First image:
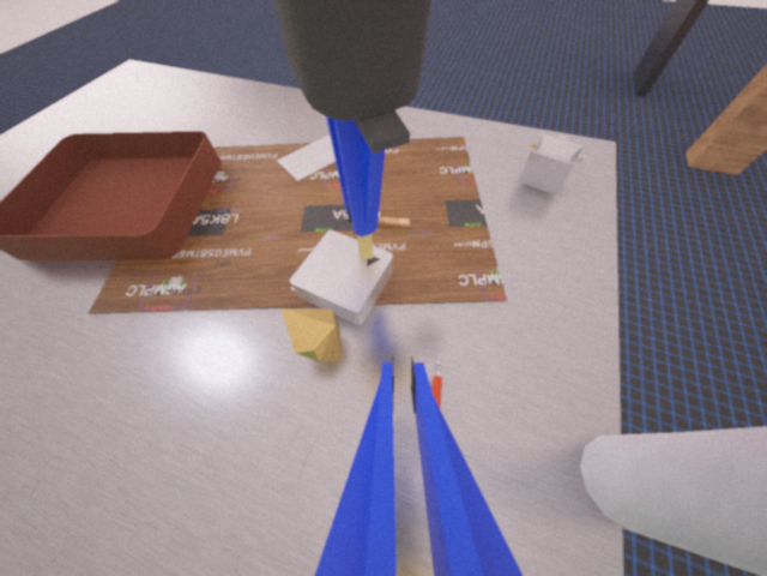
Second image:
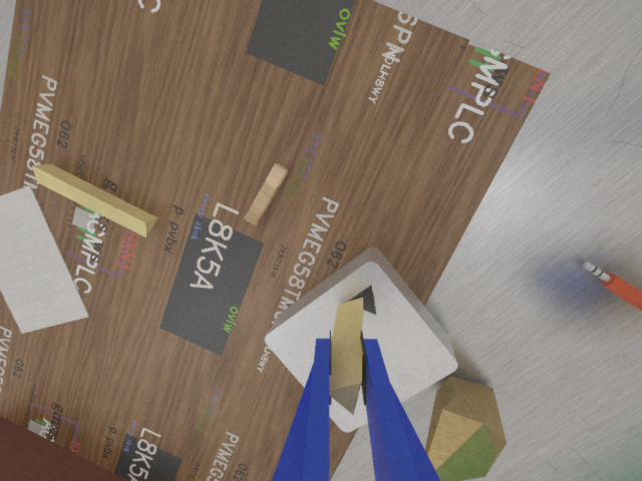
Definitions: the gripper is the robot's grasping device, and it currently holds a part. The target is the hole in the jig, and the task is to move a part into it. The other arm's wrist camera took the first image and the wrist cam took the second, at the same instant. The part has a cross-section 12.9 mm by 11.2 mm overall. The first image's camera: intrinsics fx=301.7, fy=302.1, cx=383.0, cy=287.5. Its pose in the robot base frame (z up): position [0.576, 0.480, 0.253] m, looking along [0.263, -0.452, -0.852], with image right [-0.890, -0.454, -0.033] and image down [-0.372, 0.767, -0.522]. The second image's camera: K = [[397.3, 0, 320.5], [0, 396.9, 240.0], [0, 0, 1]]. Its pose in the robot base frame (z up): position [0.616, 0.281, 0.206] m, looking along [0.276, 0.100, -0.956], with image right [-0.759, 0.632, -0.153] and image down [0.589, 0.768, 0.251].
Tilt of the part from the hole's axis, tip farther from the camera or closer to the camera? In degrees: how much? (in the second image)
1 degree farther
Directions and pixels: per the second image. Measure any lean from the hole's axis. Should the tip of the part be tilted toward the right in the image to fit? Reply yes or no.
yes
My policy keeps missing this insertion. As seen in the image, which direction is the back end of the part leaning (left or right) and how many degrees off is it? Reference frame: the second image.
Right, 2 degrees
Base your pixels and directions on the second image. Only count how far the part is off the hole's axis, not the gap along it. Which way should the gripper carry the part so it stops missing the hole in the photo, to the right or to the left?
It should carry it to the right.
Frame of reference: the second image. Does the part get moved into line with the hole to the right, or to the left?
right
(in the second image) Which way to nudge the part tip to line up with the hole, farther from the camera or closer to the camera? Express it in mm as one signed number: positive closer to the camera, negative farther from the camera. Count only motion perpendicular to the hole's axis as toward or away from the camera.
4
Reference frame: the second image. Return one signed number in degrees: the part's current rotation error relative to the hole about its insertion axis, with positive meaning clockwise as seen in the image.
20
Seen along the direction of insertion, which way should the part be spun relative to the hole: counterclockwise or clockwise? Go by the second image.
It should be spun counterclockwise.
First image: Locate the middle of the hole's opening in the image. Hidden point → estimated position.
(371,259)
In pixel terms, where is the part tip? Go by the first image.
(365,256)
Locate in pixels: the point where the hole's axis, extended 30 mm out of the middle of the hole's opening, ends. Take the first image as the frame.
(368,238)
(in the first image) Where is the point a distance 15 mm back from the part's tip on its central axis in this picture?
(364,246)
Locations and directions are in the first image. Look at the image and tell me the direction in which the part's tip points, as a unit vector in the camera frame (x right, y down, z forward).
[0.00, 0.49, 0.87]
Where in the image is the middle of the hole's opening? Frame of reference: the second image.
(364,301)
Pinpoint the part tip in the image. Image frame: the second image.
(352,307)
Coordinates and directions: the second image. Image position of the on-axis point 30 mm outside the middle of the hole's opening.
(361,330)
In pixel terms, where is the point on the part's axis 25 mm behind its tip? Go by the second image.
(351,331)
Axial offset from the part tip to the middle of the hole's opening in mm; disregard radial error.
1 mm
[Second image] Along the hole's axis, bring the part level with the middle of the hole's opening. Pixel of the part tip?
(353,307)
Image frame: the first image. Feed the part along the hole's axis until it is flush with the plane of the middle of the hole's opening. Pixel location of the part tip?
(365,256)
